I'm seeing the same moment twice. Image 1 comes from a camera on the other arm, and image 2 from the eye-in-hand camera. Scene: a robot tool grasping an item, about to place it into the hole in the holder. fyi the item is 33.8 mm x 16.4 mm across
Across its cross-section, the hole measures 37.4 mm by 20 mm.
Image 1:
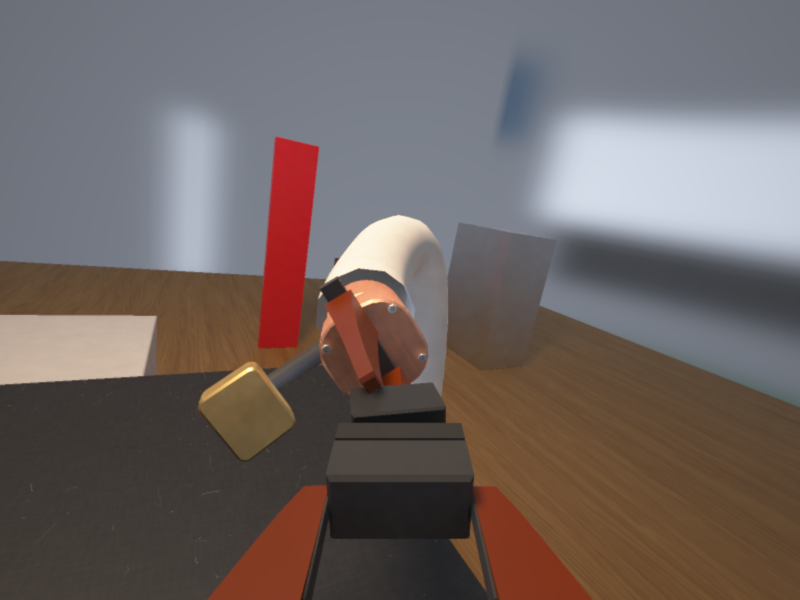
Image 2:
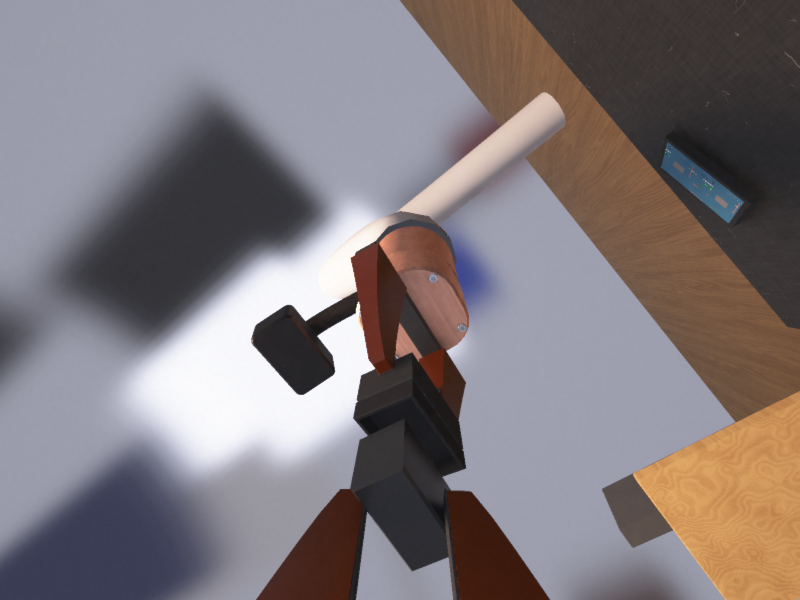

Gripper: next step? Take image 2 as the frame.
Swing the item's tail end 10 degrees away from the viewer, pivoting on its leading end. Then push it straight in.
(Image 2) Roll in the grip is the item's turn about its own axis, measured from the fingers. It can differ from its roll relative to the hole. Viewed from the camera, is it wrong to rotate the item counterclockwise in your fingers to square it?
Yes
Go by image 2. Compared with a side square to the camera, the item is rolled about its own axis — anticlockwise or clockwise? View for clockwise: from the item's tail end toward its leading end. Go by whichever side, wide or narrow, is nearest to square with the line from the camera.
anticlockwise
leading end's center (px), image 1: [400, 432]
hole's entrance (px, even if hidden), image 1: [400, 451]
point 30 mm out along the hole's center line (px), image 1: [400, 400]
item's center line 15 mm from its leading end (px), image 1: [394, 411]
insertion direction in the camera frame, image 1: [0.00, 0.31, -0.95]
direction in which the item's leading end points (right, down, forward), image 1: [0.16, 0.21, -0.96]
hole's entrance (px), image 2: [411, 445]
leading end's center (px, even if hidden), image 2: [408, 466]
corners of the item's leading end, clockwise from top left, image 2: [363, 438], [403, 420], [450, 492], [412, 508]
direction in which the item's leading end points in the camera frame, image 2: [0.02, -0.30, 0.95]
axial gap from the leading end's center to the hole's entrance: 7.9 mm
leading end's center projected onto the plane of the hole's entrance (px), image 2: [408, 446]
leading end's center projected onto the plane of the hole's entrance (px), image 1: [400, 447]
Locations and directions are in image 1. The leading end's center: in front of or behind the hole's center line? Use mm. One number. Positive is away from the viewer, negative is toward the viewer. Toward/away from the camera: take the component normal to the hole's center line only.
-1.4
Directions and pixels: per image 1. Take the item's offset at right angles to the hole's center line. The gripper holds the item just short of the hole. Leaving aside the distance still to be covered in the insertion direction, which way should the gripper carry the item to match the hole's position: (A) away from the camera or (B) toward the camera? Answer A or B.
A
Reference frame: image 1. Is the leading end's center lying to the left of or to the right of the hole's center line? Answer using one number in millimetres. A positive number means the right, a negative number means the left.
0.0
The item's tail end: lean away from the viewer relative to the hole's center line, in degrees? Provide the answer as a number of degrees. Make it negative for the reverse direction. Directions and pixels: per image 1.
+5
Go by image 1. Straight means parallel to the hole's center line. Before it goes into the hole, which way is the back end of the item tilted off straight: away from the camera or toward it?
The back end is tilted 5° away from the camera.
